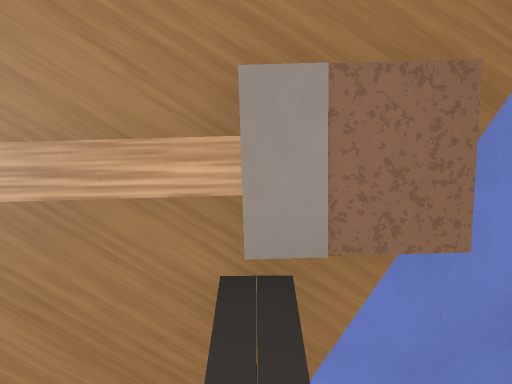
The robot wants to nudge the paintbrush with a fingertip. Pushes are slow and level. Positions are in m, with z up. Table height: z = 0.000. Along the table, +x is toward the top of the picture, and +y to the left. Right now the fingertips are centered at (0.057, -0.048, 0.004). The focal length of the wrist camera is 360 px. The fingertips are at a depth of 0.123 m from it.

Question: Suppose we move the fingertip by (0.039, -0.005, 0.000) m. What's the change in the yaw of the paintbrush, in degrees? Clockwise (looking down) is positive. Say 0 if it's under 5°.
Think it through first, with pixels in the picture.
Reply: The push goes from (256, 299) to (270, 187).
In the picture, it goes mostly up.
The center of mass is at (275, 163).
The push's line passes through the center of mass.
Pushing up, through the center of mass, slides it with almost no turn.
Answer: 0
